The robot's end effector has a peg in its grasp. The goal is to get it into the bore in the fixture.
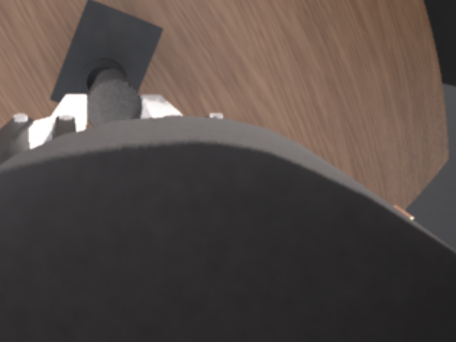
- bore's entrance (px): (103, 82)
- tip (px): (110, 85)
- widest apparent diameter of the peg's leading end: 33 px
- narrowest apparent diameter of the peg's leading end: 33 px
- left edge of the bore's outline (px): (86, 82)
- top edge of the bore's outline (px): (103, 66)
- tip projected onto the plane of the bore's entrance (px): (110, 83)
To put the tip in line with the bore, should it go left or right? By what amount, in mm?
4.6 mm left
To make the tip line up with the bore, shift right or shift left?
left
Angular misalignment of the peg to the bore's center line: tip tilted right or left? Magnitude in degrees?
1 degree right
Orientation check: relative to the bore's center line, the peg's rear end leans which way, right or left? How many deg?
1 degree left
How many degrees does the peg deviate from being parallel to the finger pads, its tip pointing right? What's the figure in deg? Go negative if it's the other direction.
1
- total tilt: 2 degrees
